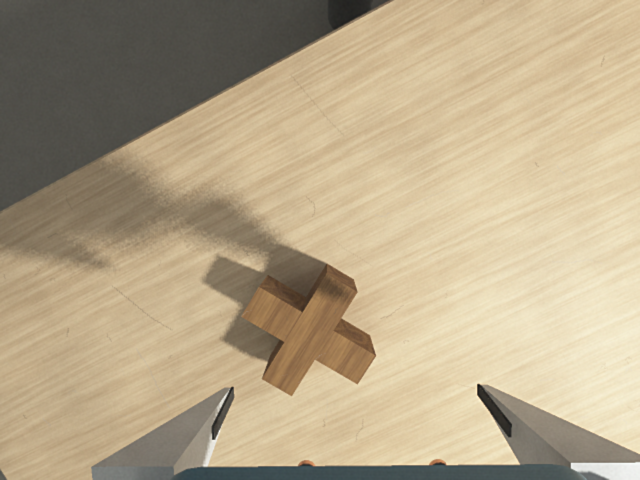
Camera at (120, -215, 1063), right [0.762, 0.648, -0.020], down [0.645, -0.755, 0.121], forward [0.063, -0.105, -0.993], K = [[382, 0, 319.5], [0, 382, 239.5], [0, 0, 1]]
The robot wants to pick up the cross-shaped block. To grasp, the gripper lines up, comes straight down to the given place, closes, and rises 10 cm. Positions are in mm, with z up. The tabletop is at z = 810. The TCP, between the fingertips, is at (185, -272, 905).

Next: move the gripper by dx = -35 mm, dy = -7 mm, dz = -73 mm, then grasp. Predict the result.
It's held firmly, and lifts cleanly.

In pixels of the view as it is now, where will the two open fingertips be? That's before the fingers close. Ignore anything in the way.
(213, 305) and (382, 302)

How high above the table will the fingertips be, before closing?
22 mm

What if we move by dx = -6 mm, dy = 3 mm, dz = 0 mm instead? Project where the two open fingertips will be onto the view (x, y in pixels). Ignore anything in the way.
(228, 377) and (471, 374)

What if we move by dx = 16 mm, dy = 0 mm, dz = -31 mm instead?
(271, 379) and (475, 377)

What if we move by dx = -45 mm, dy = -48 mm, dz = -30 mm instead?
(124, 375) and (326, 372)

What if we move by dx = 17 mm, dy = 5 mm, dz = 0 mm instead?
(271, 407) and (513, 405)

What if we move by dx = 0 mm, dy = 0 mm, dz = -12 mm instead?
(240, 378) and (466, 375)

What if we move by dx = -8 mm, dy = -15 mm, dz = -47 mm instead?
(226, 359) and (414, 356)

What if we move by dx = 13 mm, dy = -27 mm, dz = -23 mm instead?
(230, 422) and (440, 420)
